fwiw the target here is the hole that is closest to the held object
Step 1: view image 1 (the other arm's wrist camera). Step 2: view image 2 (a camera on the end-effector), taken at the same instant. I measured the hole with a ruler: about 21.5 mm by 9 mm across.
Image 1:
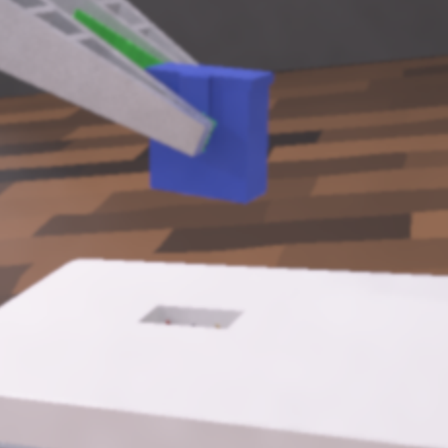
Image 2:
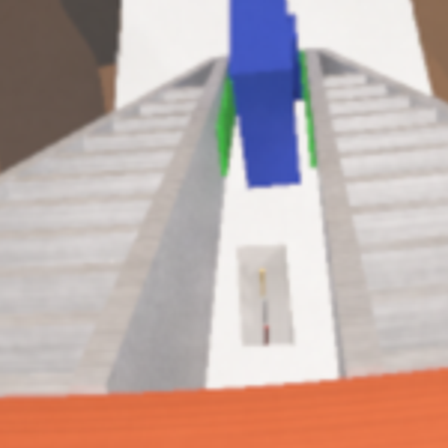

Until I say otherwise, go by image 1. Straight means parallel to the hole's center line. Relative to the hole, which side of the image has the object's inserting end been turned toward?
Left
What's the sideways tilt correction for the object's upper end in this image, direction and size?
Left, 9°
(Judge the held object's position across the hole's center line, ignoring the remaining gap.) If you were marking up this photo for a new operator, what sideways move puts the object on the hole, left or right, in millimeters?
Left, 7.5 mm
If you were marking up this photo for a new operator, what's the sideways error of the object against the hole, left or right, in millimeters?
Right, 7.5 mm
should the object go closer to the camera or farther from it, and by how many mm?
farther from the camera, 6.8 mm
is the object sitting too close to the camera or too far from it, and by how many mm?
too close to the camera, 6.8 mm
